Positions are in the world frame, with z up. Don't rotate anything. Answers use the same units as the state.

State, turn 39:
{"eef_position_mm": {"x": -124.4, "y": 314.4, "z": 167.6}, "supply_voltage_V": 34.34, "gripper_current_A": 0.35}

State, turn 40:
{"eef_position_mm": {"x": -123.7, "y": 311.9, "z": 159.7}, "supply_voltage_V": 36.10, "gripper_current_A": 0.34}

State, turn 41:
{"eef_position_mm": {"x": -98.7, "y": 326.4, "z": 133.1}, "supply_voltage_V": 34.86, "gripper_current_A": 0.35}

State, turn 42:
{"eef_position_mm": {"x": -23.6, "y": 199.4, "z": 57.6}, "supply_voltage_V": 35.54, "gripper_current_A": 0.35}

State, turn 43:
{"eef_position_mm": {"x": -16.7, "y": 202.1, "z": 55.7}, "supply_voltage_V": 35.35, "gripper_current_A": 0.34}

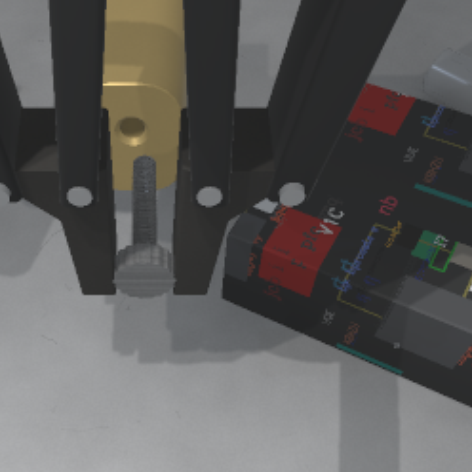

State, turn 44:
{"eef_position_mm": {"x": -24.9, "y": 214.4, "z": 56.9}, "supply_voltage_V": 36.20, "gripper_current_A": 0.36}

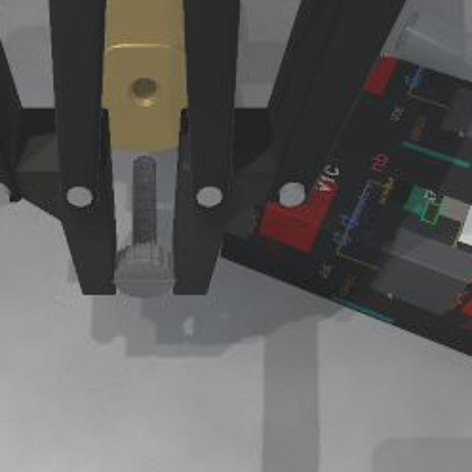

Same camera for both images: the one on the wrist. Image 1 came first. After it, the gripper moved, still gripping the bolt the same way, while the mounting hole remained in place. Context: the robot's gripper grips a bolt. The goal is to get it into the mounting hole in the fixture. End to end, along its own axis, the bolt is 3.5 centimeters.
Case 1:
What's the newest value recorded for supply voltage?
36.20 V
